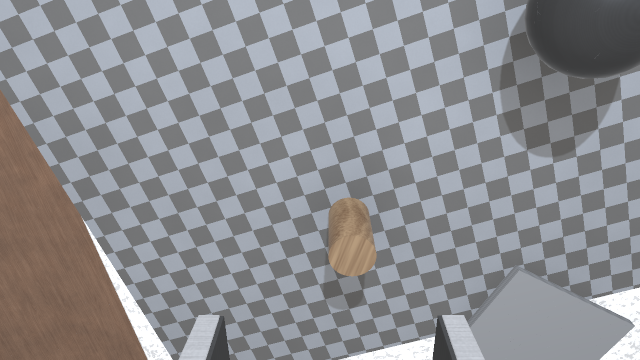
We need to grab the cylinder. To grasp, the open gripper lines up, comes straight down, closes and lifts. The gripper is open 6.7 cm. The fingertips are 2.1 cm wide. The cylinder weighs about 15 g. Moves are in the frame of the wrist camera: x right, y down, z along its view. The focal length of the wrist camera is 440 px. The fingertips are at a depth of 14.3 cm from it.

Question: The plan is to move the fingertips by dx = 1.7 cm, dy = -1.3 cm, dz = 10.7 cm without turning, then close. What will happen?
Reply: It's held firmly, and lifts cleanly.

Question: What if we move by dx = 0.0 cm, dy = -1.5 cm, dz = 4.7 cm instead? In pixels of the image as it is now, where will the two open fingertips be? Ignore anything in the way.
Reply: (250, 266) and (405, 265)
